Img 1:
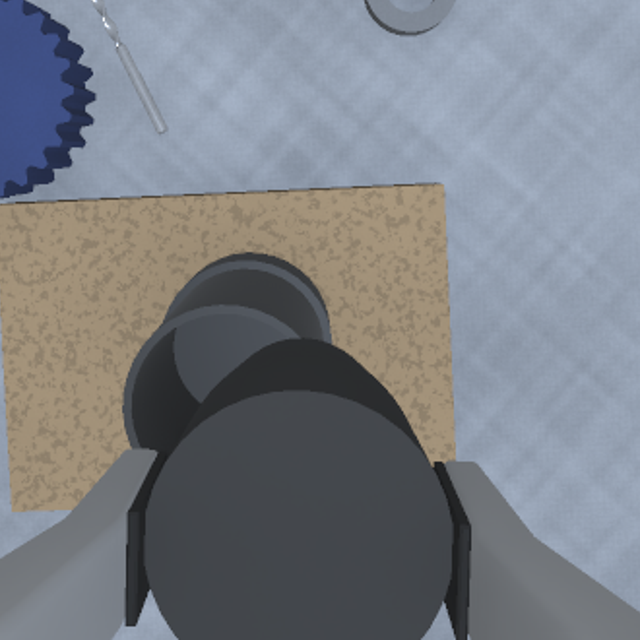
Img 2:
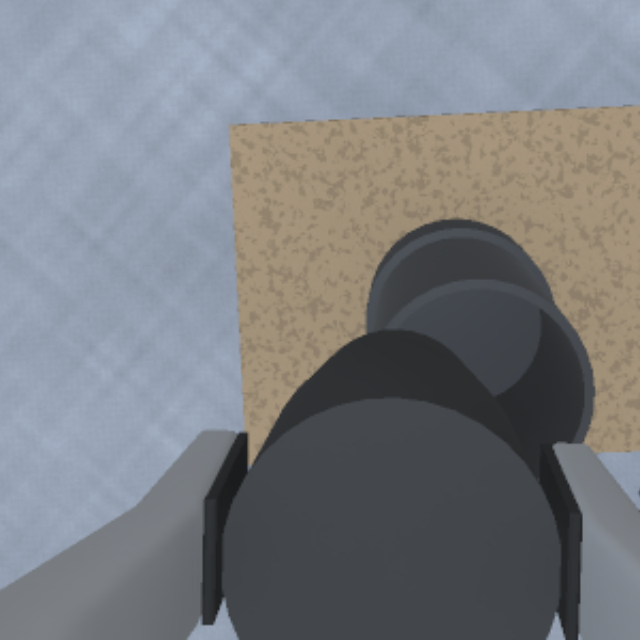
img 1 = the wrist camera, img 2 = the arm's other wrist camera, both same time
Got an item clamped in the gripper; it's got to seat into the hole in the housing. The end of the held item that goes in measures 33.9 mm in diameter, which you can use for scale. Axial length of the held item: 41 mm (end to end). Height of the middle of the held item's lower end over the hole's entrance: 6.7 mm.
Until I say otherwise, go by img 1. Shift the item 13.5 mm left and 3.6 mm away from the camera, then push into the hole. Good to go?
Yes. It's already straight, so go ahead.
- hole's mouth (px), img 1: [225, 407]
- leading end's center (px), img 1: [301, 415]
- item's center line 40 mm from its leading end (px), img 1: [297, 540]
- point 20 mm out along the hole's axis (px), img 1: [210, 453]
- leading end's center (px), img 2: [394, 414]
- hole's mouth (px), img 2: [479, 393]
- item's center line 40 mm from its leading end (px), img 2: [390, 562]
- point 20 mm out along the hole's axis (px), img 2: [493, 445]
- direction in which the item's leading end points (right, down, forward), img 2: [0.03, -0.02, 1.00]
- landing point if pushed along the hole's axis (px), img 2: [395, 399]
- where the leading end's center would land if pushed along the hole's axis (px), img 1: [301, 402]
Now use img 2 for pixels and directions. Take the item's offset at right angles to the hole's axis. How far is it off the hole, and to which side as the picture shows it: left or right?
14.0 mm to the left
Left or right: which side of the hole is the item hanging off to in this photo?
left
